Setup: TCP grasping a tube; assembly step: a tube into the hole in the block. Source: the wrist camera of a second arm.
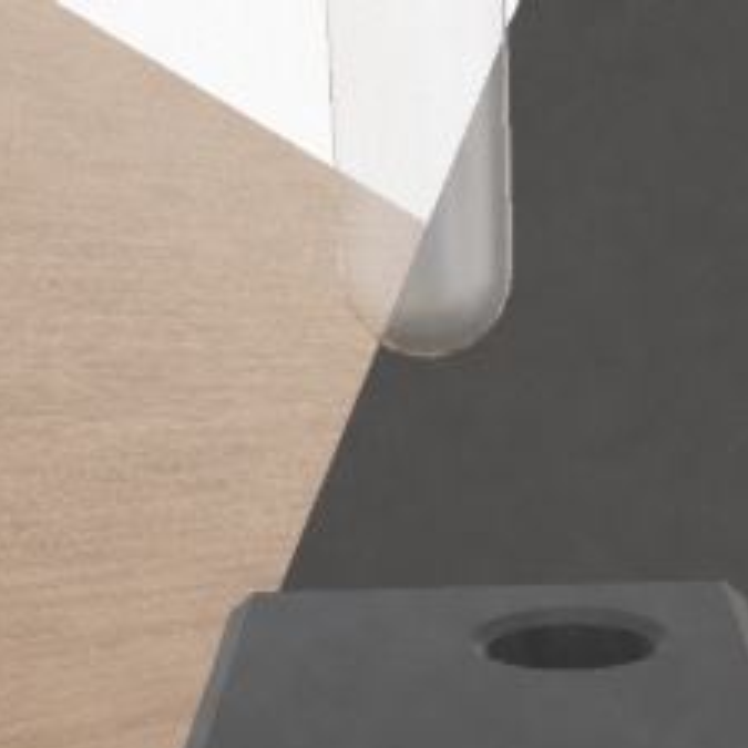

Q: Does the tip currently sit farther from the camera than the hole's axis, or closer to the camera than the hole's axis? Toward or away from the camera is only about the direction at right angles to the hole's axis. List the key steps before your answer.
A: Tip at [429, 353], hole at [570, 637]
Gap along the axis ≈ 16.5 mm
Pushed straight in, it lands at [440, 653]
Its miss has a component of 13.4 px closer to the camera
Scale that way ≈ 5.62 px/mm
Offset = 13.4 / 5.62 = 2.4 mm
=> Closer

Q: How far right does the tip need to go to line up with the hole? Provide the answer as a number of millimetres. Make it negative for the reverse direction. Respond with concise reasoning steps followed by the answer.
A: Tip at [429, 353], hole at [570, 637]
Gap along the axis ≈ 16.5 mm
Pushed straight in, it lands at [440, 653]
Its miss has a component of 129.8 px left
Scale that way ≈ 17.76 px/mm
Offset = 129.8 / 17.76 = 7.3 mm
=> +7.3

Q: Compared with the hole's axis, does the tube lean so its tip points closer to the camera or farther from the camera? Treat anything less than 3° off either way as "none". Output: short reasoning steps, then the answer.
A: If it were straight, the tube would be seen about 79° from end-on
It's seen about 79° from end-on
Its tail end leans 79 - 79 = 0°
=> none

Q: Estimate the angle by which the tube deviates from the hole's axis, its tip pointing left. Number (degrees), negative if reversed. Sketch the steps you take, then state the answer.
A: Tip at [429, 353]
10 mm back along its center line: [421, 153]
If it were straight, that would be at [421, 153]
The difference has a component of 0.0 px right
At about 19.8 px/mm, that's 0.0 / 19.8 = 0.0 mm
Its tail end leans asin(0.0 / 10) = 0° that way
=> 0
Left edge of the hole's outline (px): [483, 639]
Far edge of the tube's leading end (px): [429, 350]
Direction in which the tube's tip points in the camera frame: [0.01, 0.91, 0.42]
